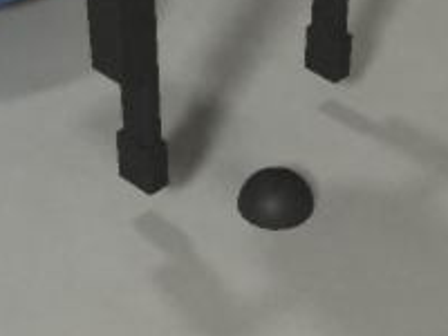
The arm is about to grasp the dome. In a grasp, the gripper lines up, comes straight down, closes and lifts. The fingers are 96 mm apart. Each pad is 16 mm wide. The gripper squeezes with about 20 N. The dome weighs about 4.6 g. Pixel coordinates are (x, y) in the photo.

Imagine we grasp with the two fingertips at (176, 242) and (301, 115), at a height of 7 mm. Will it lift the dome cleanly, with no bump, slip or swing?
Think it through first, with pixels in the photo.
Way in: clear.
The fingers overlap it by 5 mm from their tips.
They meet a corner or a slope.
That's too steep for friction to hold.
Answer: No
